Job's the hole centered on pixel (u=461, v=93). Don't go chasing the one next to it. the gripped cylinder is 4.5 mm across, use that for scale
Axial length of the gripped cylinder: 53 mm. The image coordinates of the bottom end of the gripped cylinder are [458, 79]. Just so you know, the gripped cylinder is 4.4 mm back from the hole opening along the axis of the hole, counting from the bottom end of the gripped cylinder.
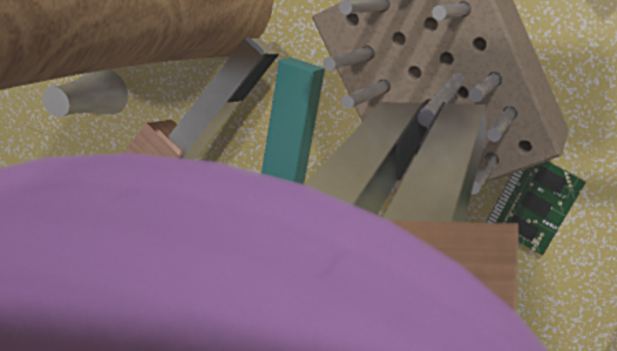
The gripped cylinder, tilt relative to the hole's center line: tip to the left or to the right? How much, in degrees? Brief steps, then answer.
Tip at [458, 79]
50 mm back along its center line: [429, 114]
If it were straight, that would be at [403, 113]
The difference has a component of 24.9 px to the right
At about 3.56 px/mm, that's 24.9 / 3.56 = 7.0 mm
Its rear end leans asin(7.0 / 50) = 8° that way, so its tip points to the left
So: left, 8°
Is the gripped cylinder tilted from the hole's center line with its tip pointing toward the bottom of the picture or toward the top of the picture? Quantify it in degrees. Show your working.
Tip at [458, 79]
50 mm back along its center line: [429, 114]
If it were straight, that would be at [403, 113]
The difference has a component of 0.5 px toward the bottom of the picture
At about 3.63 px/mm, that's 0.5 / 3.63 = 0.1 mm
Its rear end leans asin(0.1 / 50) = 0° that way
So: 0°
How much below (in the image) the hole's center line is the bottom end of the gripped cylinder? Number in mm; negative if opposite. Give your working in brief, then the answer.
Tip at [458, 79], hole at [461, 93]
Gap along the axis ≈ 4.4 mm
Pushed straight in, it lands at [461, 76]
Its miss has a component of 16.2 px toward the top of the picture
Scale that way ≈ 2.58 px/mm
Offset = 16.2 / 2.58 = 6.3 mm
So: -6.3
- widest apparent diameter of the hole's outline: 14 px
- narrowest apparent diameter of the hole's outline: 13 px
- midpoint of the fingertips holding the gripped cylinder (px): [435, 117]
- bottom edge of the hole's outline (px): [461, 100]
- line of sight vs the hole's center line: 21°
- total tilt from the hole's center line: 8°
